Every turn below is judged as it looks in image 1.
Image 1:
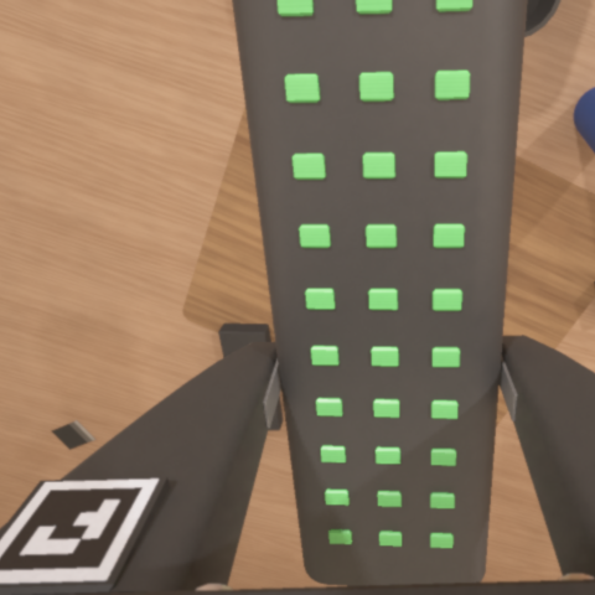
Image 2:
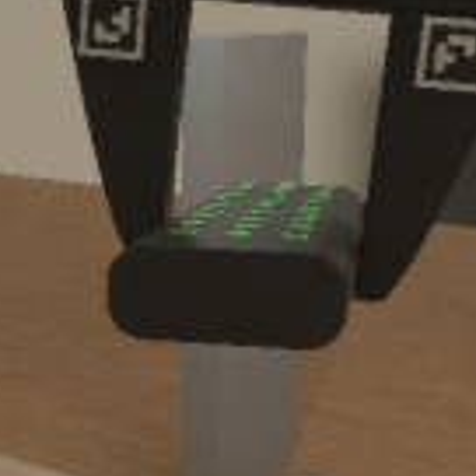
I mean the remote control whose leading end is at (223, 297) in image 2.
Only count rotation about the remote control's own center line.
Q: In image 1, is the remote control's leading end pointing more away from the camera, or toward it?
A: away
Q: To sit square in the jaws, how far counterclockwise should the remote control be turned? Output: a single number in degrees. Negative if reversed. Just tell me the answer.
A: 5
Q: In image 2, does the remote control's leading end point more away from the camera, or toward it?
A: toward
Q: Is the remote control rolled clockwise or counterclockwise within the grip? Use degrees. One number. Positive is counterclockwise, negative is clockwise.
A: -5
